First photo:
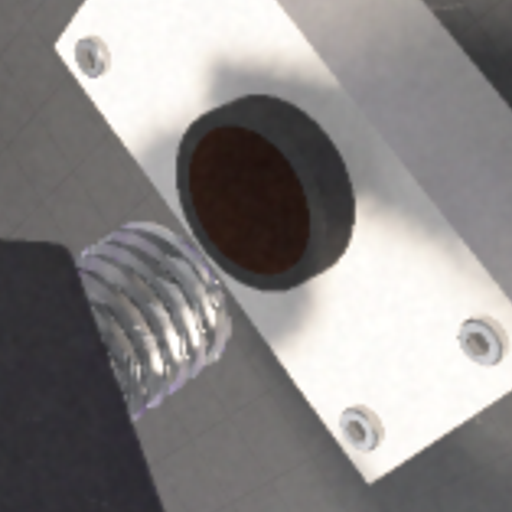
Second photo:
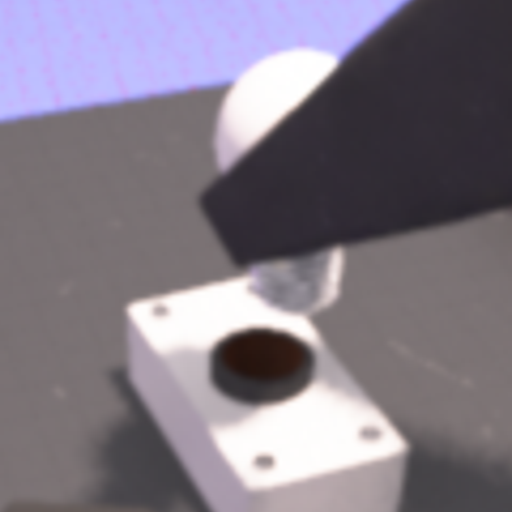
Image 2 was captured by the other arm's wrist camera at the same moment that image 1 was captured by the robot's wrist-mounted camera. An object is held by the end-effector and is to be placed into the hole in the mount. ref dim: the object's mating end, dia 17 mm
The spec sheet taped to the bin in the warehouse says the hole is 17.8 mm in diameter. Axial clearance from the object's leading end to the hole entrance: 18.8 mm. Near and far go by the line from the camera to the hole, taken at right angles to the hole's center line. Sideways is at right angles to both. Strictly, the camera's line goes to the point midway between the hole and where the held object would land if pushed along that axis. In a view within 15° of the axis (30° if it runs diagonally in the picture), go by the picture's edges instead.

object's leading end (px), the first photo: [172, 289]
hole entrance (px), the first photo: [247, 200]
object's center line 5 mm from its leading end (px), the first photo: [138, 313]
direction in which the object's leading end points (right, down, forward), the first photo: [0.75, -0.43, 0.50]
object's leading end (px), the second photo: [294, 290]
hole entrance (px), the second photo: [262, 355]
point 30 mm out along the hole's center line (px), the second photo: [271, 230]
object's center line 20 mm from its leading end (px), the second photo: [296, 208]
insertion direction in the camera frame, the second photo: [0.04, 0.72, 0.70]
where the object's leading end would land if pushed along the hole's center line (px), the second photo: [287, 367]
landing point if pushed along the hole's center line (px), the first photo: [291, 227]
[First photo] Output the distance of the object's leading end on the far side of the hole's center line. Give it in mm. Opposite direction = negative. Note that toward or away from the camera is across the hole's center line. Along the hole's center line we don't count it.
-4
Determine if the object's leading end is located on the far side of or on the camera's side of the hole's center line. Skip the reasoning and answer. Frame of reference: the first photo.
camera's side
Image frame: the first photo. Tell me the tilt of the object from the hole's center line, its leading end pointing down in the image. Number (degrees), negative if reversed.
-6
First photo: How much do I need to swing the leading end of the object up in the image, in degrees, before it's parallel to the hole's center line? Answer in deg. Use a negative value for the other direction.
-6
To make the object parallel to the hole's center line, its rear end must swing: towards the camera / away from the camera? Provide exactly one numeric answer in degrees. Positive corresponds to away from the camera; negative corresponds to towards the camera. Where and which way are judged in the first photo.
-5
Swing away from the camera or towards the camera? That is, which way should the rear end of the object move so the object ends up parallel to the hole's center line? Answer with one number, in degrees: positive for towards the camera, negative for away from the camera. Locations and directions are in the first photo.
+5
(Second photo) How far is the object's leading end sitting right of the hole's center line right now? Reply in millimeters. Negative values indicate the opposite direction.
+5
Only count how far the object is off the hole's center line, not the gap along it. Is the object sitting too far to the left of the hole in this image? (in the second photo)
No
